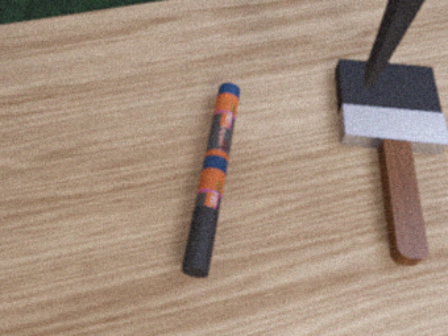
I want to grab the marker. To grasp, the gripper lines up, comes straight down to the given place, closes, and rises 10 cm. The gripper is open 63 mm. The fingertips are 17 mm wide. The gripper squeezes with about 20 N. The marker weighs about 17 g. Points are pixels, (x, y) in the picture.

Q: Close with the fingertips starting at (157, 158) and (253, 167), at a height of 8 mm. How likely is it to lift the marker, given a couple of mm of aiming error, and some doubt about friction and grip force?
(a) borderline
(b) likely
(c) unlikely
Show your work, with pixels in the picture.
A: Way in: clear.
The fingers overlap it by 8 mm from their tips.
Width at the pads: 15 mm
Once gripped, the pads press on it head-on.
Weight: about 17 g
Center of mass: (213, 171), 6 mm horizontally from the middle of where it's gripped
The pads can hold that.
Answer: b
